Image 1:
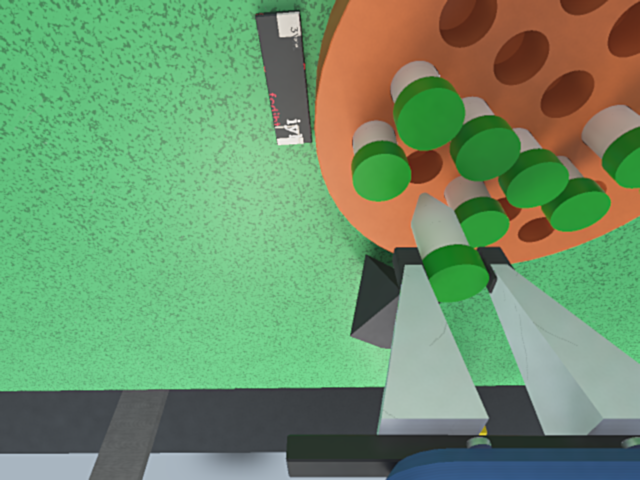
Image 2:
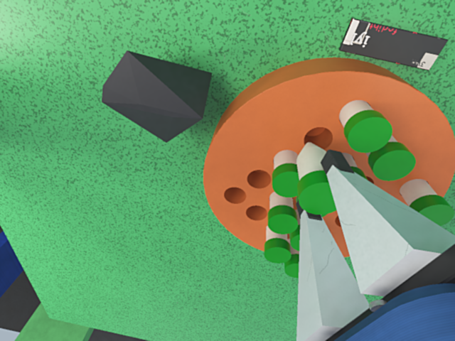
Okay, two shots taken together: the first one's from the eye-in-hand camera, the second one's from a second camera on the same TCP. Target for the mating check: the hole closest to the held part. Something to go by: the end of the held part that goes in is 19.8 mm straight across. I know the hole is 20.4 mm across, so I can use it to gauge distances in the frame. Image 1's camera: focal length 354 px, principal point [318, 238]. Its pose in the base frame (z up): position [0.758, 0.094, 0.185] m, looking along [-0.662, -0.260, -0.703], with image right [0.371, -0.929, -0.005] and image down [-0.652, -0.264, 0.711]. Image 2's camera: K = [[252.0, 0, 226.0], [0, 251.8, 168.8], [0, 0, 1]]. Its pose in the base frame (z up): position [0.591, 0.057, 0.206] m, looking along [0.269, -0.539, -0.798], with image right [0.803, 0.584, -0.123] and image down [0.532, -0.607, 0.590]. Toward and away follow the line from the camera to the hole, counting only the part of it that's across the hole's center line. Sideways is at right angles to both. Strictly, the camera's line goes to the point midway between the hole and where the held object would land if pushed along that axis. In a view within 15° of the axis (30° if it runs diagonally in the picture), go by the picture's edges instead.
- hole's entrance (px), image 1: [421, 167]
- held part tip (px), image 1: [423, 196]
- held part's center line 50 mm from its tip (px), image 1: [453, 277]
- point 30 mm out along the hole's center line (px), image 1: [435, 206]
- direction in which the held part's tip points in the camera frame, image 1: [-0.02, -0.71, 0.70]
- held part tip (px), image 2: [309, 145]
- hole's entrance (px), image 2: [318, 139]
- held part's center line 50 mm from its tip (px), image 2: [320, 194]
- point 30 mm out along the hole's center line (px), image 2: [325, 162]
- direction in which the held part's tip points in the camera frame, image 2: [0.13, -0.61, 0.78]
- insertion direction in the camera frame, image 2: [0.12, -0.59, 0.80]
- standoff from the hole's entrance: 12 mm
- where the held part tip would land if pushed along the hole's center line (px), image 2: [306, 136]
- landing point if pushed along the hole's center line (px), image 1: [418, 181]
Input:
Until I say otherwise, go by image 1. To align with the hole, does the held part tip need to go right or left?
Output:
right
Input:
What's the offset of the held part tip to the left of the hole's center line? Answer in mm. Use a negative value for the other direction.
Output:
+3
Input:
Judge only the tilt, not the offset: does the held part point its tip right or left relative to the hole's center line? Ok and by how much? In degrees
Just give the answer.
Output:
left, 1°
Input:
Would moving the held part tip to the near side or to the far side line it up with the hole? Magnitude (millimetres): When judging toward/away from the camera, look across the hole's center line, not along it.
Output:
near side, 8 mm
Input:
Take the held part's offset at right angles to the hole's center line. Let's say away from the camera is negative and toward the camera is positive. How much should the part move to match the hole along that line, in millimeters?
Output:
+8 mm
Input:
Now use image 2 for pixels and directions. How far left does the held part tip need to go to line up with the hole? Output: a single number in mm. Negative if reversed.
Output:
-7
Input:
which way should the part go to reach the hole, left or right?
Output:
right
